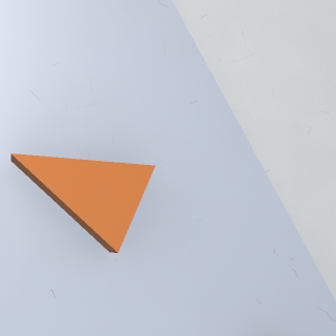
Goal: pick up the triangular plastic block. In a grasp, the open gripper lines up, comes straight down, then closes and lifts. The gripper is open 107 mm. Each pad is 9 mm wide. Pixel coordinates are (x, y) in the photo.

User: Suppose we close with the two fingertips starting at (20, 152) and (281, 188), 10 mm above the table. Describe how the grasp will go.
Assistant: A finger hits the triangular plastic block on the way in.
